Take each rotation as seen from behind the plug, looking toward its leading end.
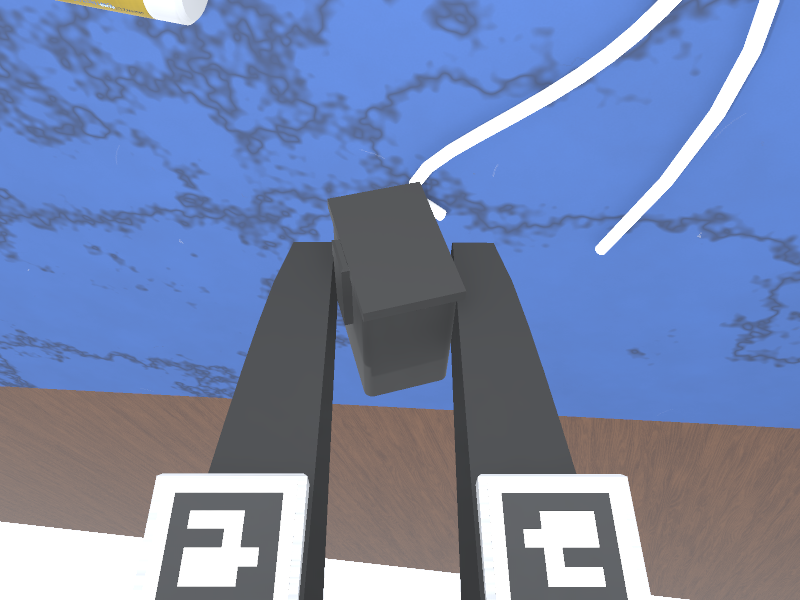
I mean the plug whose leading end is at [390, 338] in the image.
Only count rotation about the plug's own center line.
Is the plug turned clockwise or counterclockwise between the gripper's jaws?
counterclockwise
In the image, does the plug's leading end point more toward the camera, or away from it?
away
